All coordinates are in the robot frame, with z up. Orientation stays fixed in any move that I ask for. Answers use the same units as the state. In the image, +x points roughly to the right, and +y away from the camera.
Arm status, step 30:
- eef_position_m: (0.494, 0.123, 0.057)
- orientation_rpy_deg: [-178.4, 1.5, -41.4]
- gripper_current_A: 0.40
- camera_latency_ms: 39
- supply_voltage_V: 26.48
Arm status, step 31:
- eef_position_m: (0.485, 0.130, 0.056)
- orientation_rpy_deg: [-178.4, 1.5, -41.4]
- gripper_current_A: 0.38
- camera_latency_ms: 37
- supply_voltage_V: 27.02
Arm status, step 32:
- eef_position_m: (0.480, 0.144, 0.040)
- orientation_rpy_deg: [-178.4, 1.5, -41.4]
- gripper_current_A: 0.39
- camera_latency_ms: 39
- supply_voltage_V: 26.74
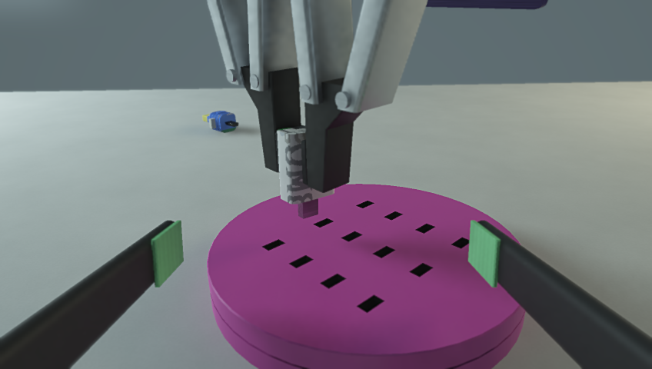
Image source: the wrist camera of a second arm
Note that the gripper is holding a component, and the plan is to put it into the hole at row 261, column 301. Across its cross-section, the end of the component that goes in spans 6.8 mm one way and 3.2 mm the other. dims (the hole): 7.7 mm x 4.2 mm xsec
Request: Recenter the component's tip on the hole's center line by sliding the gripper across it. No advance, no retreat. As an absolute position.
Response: (0.480, 0.127, 0.040)
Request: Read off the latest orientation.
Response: [-178.4, 1.5, -41.4]
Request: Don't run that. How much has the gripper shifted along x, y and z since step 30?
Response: (-0.014, 0.021, -0.017)
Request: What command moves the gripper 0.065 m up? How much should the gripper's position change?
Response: (0.000, 0.000, 0.065)
